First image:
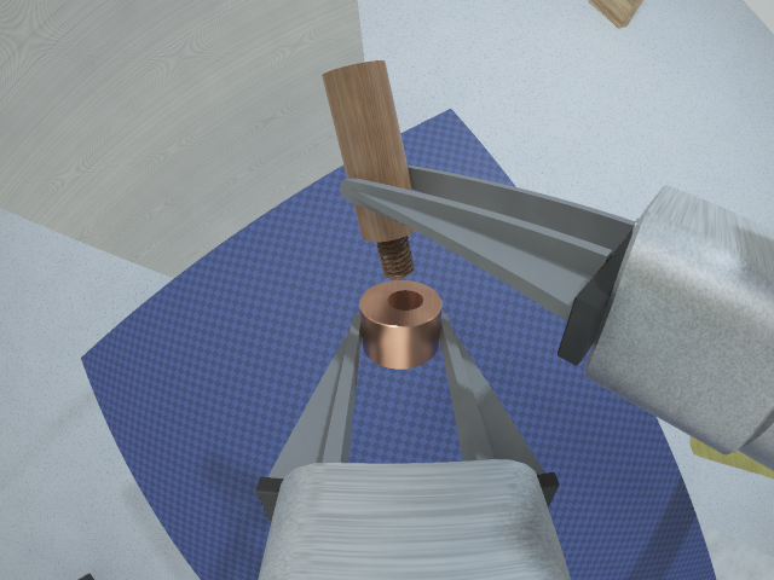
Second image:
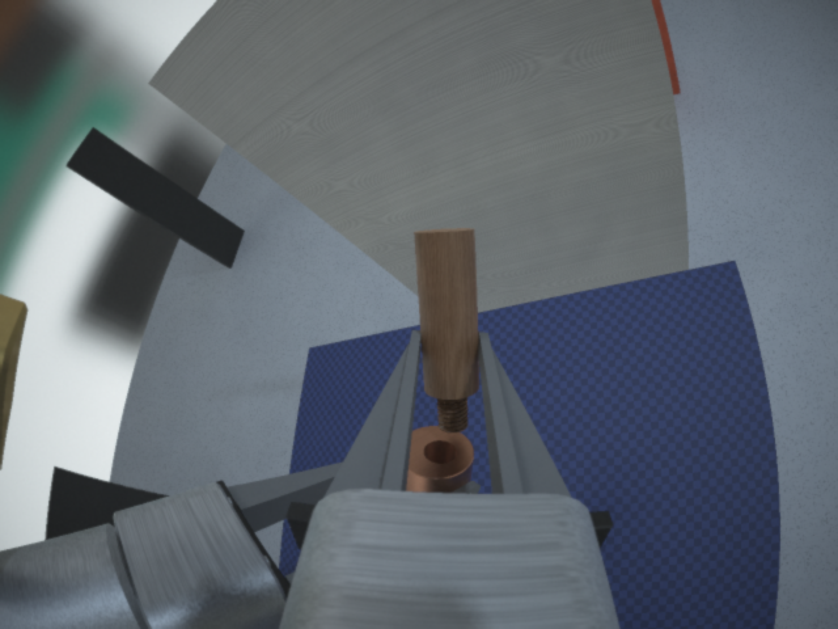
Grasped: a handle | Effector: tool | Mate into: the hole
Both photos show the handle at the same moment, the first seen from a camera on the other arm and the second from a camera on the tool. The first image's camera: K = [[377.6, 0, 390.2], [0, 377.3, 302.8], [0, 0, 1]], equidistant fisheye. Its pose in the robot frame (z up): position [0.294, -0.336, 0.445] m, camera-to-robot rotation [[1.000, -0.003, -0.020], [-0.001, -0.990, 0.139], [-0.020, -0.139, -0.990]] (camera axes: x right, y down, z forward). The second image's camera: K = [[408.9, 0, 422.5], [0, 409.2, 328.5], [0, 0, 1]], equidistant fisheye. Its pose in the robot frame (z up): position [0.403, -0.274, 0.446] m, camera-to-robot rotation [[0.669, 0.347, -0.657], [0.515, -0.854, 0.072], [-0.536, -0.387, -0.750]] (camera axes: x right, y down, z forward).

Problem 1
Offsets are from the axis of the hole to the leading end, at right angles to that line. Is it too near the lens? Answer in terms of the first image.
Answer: No
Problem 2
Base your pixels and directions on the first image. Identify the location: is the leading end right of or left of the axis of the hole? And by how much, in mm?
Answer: Left, 3 mm
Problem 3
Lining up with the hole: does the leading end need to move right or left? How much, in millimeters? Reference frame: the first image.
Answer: Right, 3 mm
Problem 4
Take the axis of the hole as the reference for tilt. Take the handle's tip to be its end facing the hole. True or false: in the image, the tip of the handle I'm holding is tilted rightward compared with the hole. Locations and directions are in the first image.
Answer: True
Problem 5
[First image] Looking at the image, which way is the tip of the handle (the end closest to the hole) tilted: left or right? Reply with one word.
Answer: right
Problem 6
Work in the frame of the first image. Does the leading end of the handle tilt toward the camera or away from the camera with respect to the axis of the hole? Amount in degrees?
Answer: Toward, 4 degrees
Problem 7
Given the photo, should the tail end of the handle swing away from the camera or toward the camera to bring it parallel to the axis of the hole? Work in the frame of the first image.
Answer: Toward
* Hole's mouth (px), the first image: (405, 299)
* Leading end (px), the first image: (399, 271)
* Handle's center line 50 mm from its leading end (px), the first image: (377, 174)
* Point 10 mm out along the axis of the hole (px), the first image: (405, 282)
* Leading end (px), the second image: (453, 426)
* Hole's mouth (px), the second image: (440, 451)
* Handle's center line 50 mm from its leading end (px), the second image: (449, 334)
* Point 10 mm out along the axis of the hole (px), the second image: (441, 437)
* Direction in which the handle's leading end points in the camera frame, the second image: [0.06, 0.96, 0.28]
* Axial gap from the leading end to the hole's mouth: 9 mm
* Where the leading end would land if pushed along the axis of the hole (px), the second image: (452, 438)
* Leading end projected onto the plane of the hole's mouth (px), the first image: (399, 286)
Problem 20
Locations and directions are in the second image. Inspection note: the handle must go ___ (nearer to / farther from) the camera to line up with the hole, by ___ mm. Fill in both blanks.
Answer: Nearer to, 11 mm
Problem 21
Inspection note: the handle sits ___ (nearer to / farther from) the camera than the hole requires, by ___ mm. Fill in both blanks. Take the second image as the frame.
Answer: Farther from, 11 mm
